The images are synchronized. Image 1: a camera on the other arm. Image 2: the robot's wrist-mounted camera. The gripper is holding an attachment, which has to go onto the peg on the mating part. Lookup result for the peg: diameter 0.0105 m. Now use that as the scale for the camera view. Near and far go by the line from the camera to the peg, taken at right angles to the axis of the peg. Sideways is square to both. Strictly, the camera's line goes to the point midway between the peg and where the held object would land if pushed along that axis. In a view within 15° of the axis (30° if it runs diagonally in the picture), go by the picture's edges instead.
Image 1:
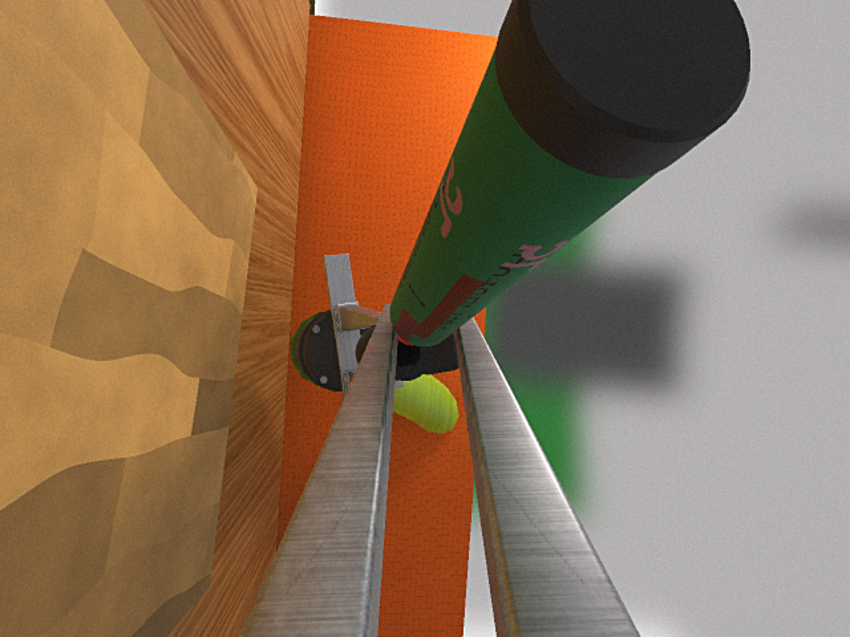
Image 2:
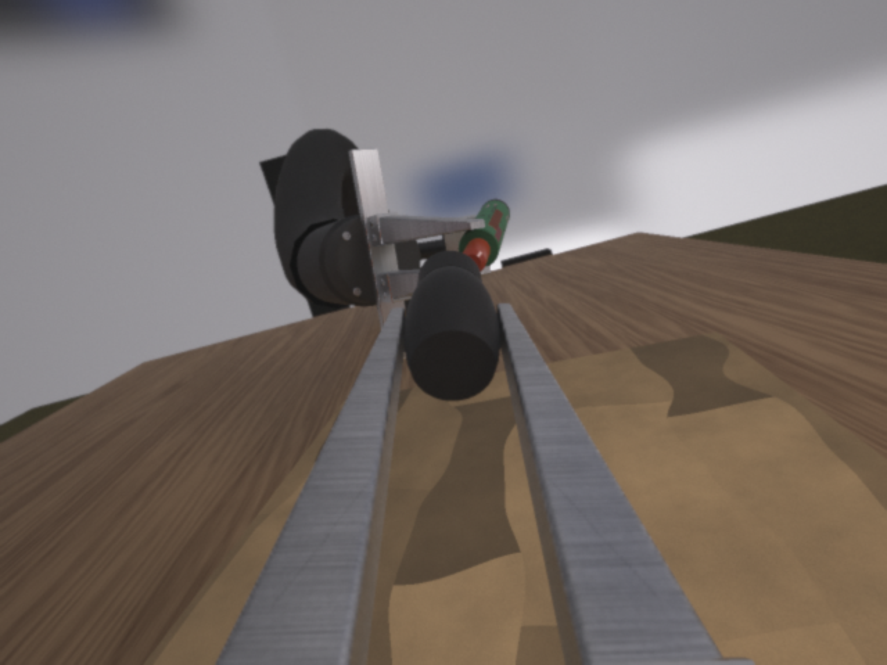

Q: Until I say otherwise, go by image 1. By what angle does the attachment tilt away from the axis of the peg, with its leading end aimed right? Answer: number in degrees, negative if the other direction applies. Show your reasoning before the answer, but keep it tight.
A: Leading end at [406, 353]
10 mm back along its center line: [399, 353]
If it were straight, that would be at [403, 357]
The difference has a component of 3.9 px left
At about 2.43 px/mm, that's 3.9 / 2.43 = 1.6 mm
Its back end leans asin(1.6 / 10) = 9° that way, so its leading end points right
So: 9
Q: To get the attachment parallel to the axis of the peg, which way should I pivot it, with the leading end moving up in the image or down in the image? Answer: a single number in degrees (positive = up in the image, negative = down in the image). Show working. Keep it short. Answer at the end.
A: Leading end at [406, 353]
10 mm back along its center line: [399, 353]
If it were straight, that would be at [403, 357]
The difference has a component of 3.6 px up in the image
At about 2.43 px/mm, that's 3.6 / 2.43 = 1.5 mm
Its back end leans asin(1.5 / 10) = 9° that way, so its leading end points down in the image
So: 9
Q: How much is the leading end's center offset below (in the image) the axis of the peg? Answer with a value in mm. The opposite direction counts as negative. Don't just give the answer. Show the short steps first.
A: Leading end at [406, 353], peg at [410, 330]
Gap along the axis ≈ 31.2 mm
Pushed straight on, it lands at [419, 340]
Its miss has a component of 9.9 px down in the image
Scale that way ≈ 3.06 px/mm
Offset = 9.9 / 3.06 = 3.2 mm
So: 3.2
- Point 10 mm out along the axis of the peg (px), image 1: [406, 335]
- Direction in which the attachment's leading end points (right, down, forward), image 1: [0.33, -0.06, -0.94]
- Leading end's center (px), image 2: [449, 280]
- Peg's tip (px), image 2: [472, 263]
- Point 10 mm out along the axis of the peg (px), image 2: [468, 269]
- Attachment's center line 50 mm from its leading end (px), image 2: [452, 364]
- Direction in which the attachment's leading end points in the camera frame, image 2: [-0.01, -0.51, 0.86]
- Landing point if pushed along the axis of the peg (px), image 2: [462, 257]
